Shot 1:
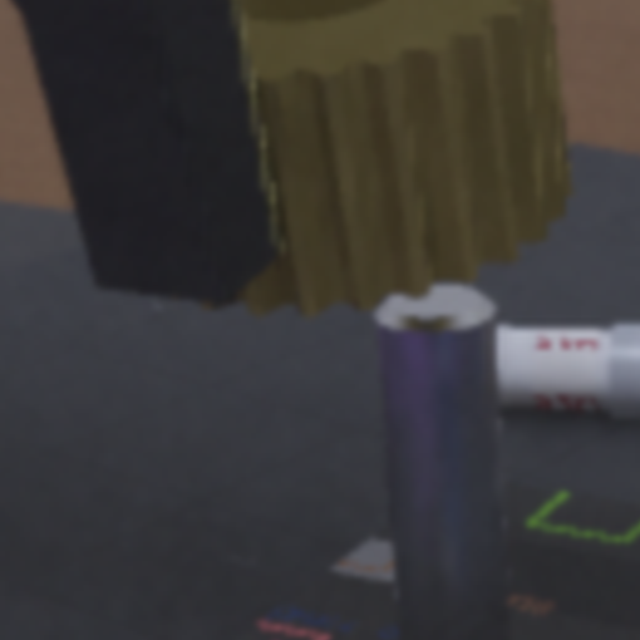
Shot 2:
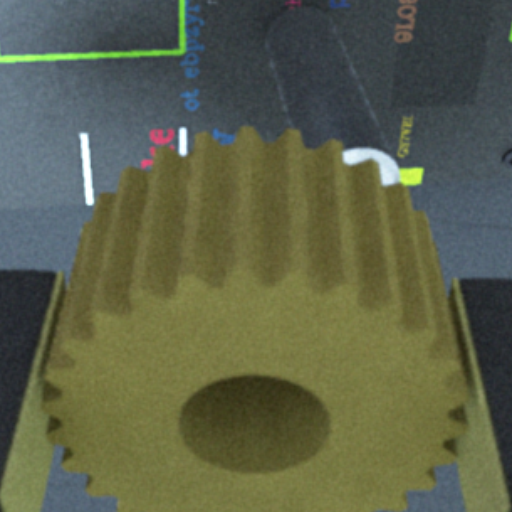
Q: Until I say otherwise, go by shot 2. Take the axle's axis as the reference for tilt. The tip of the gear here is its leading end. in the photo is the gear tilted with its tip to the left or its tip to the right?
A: right

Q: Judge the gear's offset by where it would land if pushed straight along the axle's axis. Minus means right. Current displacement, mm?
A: 15.8 mm

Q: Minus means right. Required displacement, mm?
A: -15.8 mm

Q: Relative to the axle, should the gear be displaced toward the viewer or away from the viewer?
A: Away from the viewer

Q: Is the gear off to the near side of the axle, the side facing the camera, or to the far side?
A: near
